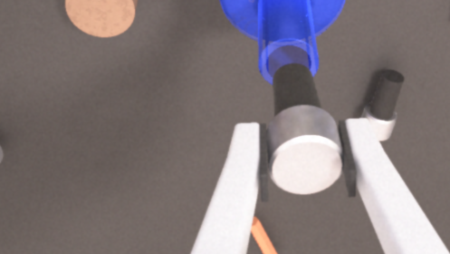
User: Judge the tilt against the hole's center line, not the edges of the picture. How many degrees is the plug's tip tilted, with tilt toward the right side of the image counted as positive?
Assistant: -2.6°
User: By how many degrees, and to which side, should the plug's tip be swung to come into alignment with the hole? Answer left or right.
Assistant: 2.6 degrees, right
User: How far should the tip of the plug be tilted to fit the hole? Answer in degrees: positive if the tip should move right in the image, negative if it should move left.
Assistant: +2.6°
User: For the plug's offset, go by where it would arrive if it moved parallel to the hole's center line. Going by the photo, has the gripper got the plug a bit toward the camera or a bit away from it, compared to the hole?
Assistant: A bit toward the camera, 0.7 mm.
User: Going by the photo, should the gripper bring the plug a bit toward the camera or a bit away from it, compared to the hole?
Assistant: A bit away from the camera, 0.7 mm.
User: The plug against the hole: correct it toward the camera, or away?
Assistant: away
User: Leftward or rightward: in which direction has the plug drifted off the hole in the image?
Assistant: Rightward
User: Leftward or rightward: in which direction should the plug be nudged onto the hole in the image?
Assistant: Leftward
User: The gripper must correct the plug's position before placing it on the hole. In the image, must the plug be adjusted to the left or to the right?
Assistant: To the left
